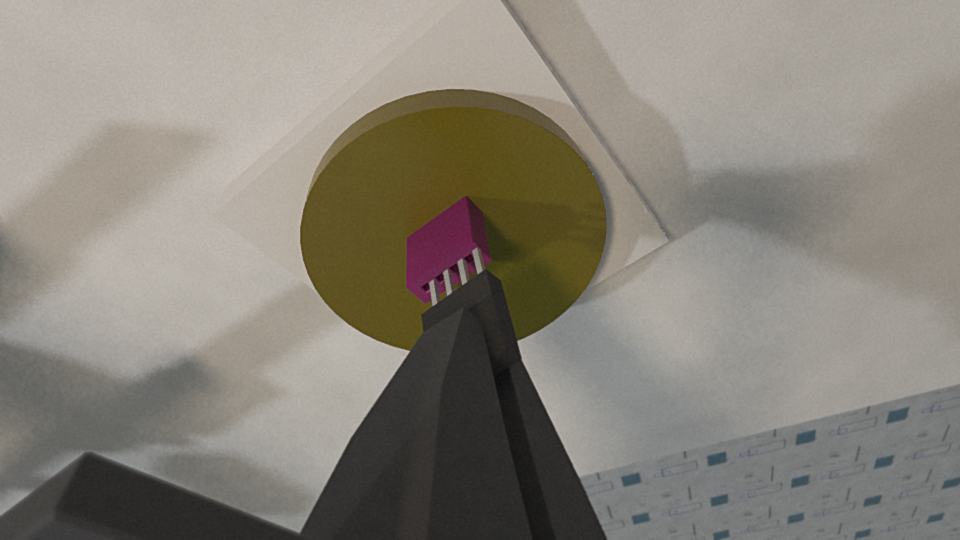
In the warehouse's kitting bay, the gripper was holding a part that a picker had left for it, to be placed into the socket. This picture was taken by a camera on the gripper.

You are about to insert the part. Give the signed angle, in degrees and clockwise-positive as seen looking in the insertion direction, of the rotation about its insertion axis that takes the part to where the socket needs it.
+3°
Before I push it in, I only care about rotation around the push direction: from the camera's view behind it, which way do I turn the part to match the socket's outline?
Clockwise
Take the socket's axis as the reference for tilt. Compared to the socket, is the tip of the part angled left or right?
Left.
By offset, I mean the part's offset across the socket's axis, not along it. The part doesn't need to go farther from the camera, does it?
Yes, it does.
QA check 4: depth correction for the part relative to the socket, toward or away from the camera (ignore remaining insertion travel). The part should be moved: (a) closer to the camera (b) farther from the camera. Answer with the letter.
b
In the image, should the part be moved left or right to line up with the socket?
Left
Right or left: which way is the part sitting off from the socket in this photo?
right
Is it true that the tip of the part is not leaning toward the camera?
No
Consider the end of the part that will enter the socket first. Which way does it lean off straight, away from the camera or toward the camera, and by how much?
Toward the camera, 6°
